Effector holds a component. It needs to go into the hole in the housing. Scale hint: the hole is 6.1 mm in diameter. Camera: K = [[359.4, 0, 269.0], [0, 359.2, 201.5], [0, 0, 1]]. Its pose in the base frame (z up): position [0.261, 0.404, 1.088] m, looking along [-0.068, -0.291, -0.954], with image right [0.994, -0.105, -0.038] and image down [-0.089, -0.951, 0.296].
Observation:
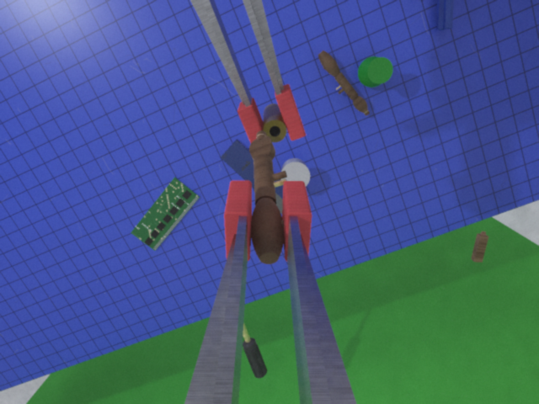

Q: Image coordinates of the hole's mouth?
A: (275, 131)
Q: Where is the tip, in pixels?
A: (261, 134)
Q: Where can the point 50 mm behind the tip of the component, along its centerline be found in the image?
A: (265, 195)
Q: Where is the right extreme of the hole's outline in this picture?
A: (280, 131)
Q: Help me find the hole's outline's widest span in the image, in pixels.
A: 11 px
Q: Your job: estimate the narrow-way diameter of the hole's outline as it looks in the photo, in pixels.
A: 10 px
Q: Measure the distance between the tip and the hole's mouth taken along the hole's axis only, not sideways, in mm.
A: 3.5 mm
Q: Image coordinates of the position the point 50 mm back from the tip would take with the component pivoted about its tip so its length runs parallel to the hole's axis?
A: (260, 171)
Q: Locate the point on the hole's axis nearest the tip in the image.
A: (275, 133)
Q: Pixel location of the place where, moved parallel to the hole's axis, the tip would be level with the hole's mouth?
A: (261, 132)
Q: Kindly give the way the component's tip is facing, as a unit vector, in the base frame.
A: [-0.04, 0.45, -0.89]
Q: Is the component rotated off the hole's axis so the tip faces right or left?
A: left
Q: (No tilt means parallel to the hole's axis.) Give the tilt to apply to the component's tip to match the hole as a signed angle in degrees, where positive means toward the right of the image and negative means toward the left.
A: +1.7°
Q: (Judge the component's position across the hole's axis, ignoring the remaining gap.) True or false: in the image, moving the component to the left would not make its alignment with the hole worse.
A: False
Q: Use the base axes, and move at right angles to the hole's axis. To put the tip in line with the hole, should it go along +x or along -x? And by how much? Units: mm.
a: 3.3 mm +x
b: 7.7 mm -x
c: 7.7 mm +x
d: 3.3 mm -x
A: c
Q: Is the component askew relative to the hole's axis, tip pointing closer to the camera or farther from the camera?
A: closer
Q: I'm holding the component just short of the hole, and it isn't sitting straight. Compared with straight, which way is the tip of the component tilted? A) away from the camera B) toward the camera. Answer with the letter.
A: B
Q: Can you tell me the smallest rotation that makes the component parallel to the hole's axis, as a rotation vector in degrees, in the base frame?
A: [-15, -1, 0]
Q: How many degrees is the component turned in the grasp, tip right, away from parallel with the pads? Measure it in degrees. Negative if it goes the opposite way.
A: -2.4
